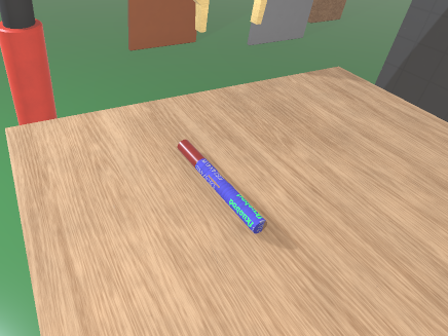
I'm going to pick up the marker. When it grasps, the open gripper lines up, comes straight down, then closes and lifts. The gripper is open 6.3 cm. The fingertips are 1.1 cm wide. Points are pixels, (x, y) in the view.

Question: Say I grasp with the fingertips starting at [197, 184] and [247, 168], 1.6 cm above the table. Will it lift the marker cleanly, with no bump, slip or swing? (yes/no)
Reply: no
